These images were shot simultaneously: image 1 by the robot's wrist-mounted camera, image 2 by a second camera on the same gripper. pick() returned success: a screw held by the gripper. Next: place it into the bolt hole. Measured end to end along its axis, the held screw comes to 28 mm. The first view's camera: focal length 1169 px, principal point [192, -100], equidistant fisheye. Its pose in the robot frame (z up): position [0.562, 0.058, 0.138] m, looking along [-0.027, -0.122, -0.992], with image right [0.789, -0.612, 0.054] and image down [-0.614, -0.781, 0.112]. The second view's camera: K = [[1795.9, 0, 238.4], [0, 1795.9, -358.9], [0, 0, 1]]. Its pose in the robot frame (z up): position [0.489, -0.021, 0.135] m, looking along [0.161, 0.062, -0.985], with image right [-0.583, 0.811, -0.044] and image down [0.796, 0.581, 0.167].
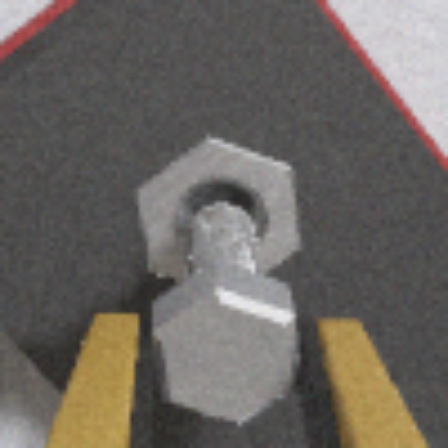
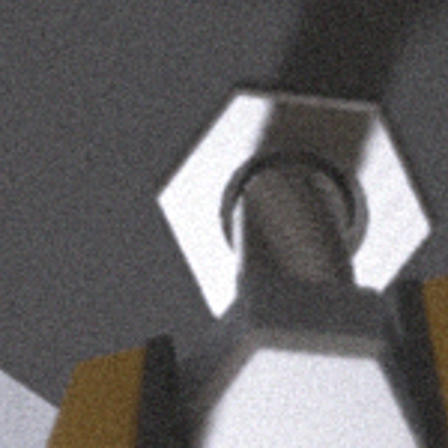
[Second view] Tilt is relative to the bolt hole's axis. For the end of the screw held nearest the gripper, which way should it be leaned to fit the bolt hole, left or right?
left
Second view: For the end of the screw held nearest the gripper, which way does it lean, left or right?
right
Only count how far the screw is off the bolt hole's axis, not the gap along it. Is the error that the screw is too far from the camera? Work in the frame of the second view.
No
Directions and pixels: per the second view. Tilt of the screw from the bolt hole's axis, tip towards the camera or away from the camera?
Away
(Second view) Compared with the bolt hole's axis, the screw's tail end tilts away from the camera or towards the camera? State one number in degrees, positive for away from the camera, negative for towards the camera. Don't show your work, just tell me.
-2
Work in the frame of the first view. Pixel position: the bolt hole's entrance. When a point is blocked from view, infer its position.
[220, 221]
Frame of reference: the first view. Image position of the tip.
[220, 234]
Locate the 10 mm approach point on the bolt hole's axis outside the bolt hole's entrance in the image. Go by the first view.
[227, 258]
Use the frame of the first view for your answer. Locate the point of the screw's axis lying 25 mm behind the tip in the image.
[227, 346]
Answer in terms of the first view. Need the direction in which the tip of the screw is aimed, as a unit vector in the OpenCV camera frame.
[0.00, -0.13, 0.99]
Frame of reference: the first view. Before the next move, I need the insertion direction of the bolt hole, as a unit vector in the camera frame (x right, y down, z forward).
[-0.05, -0.11, 0.99]
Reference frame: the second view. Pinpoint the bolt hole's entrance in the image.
[294, 214]
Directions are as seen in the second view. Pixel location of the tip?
[291, 215]
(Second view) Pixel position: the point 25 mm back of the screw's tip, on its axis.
[304, 417]
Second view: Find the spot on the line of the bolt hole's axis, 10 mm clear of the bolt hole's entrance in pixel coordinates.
[292, 288]
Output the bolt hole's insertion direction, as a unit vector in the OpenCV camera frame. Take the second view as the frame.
[0.04, -0.17, 0.98]
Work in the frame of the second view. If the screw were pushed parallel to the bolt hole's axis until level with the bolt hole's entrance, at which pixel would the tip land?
[291, 203]
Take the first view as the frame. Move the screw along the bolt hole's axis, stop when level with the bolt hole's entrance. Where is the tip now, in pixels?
[219, 228]
